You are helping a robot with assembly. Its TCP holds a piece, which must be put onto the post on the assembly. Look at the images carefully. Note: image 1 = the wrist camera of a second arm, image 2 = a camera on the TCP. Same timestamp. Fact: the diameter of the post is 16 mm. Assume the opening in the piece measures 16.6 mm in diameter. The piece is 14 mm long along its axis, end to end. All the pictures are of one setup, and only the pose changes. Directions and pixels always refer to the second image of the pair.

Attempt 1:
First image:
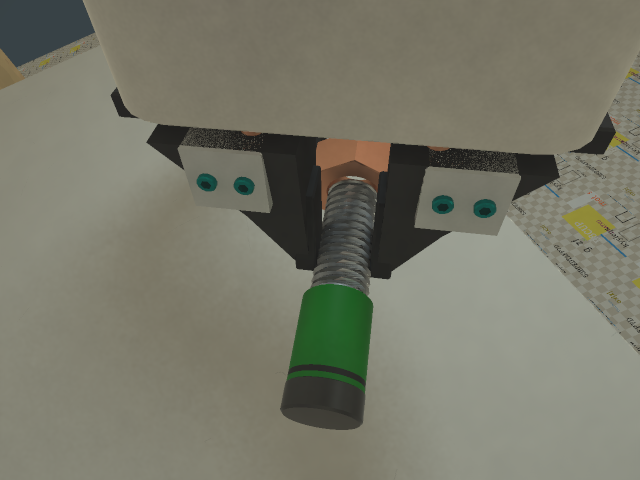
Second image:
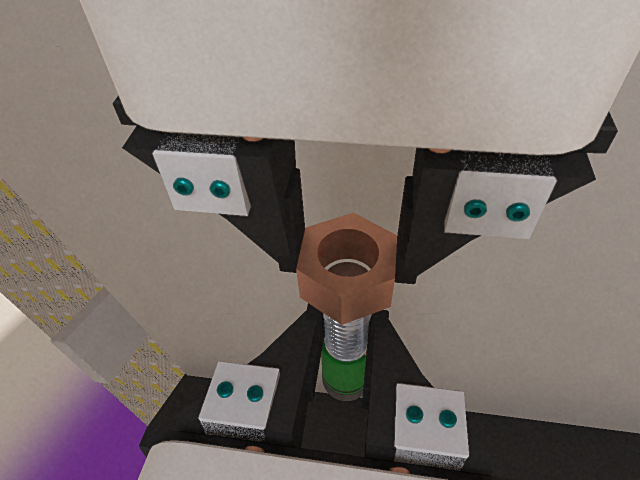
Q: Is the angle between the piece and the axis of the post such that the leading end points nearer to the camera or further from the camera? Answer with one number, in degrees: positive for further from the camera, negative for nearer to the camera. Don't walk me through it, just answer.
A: 0.0
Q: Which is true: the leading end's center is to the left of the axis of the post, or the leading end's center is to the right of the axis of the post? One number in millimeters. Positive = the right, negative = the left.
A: 0.0

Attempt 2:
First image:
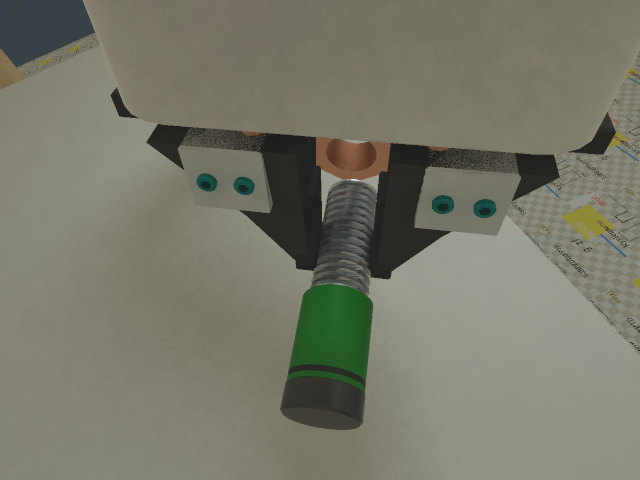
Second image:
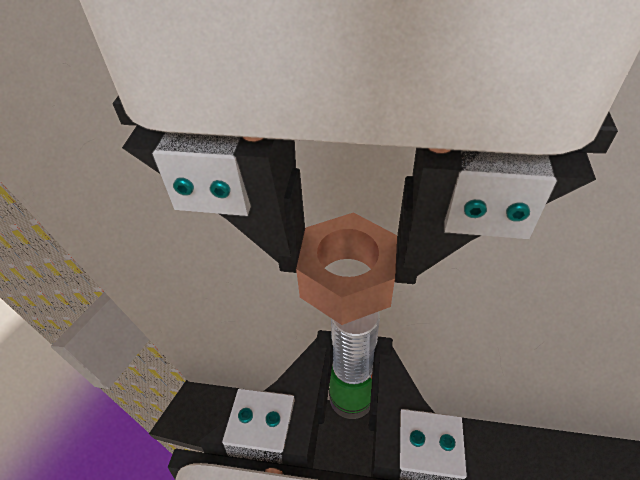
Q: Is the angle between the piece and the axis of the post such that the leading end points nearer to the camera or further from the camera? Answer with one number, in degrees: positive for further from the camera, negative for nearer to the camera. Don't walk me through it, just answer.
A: +0.3
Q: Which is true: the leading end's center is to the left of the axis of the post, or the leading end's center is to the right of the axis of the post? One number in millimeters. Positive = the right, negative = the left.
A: -2.6

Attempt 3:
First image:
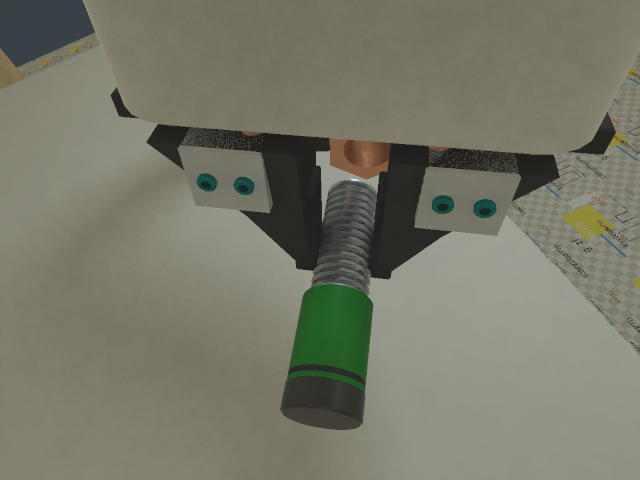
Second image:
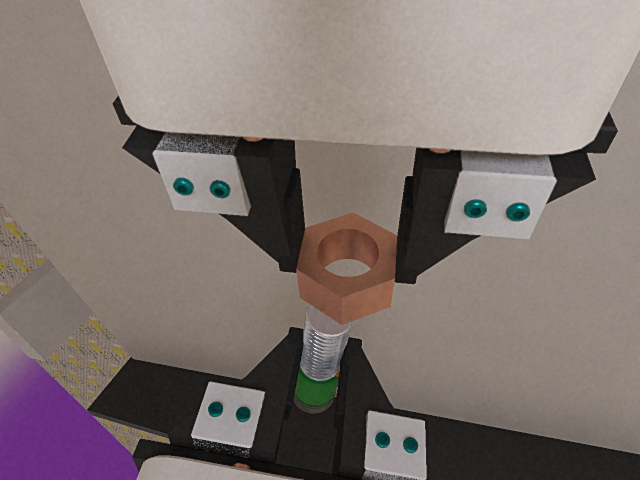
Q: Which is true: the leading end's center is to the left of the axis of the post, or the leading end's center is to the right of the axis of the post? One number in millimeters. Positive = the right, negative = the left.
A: +2.9
